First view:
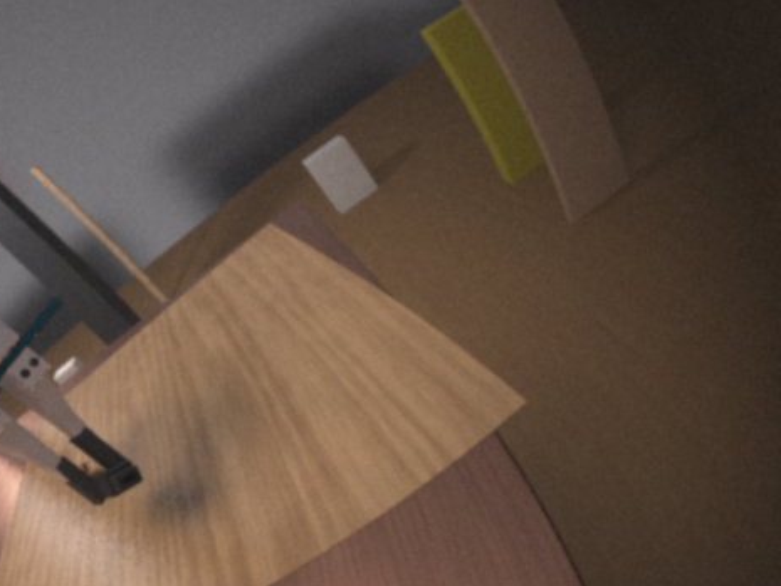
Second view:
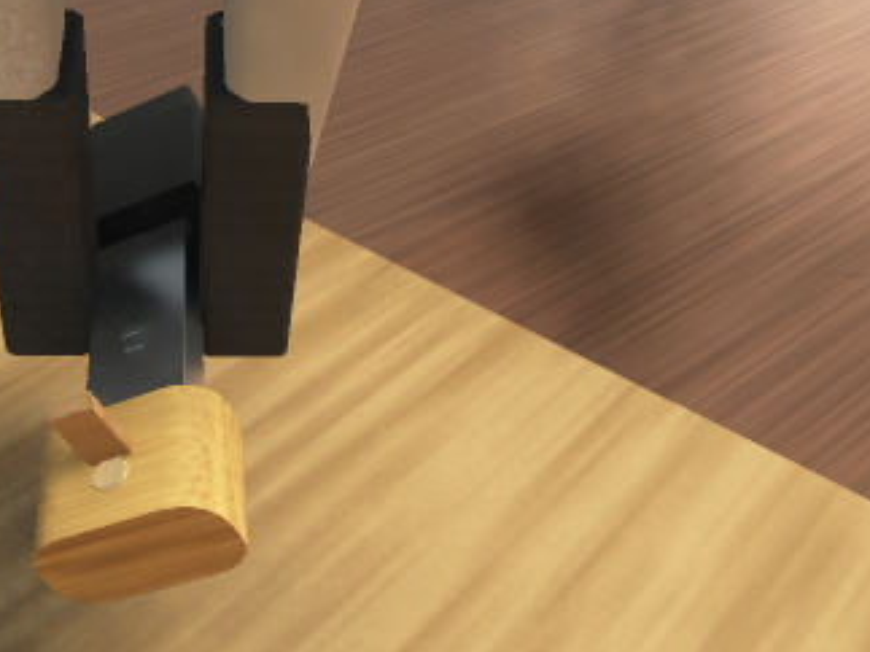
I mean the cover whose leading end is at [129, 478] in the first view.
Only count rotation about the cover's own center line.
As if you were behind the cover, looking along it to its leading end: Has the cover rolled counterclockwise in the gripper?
Yes
